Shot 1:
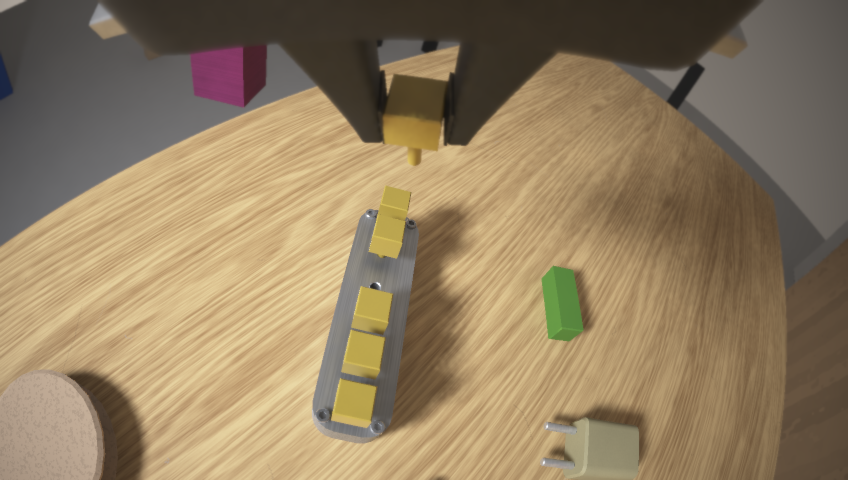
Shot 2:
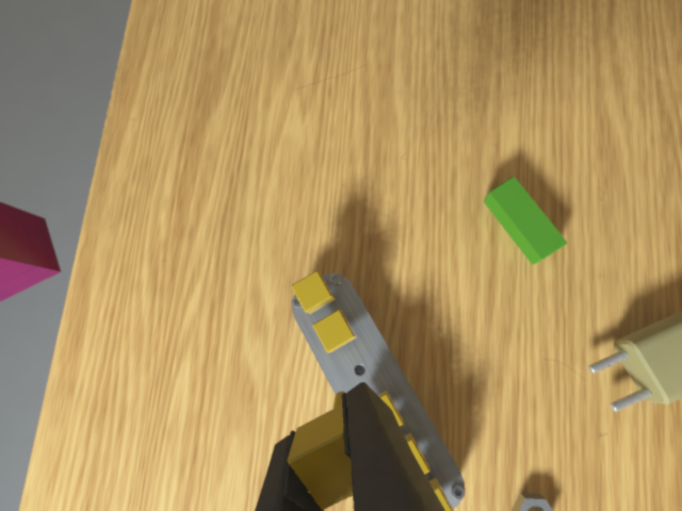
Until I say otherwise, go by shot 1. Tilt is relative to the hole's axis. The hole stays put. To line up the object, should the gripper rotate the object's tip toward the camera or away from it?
Rotate the tip 22° toward the camera.
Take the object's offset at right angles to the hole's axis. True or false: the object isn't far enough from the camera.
True
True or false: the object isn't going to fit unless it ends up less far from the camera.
False
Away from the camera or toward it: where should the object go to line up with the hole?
Away from it
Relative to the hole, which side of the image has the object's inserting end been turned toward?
Right
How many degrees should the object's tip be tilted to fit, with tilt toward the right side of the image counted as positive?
-8°
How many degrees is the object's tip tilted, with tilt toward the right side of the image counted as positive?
8°
